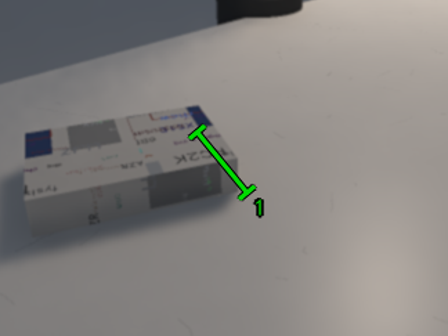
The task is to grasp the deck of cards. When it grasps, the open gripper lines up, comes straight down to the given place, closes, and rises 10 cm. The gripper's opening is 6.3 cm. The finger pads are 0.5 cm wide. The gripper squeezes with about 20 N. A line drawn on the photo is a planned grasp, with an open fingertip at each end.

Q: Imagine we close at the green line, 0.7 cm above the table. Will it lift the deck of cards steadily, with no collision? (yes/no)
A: no
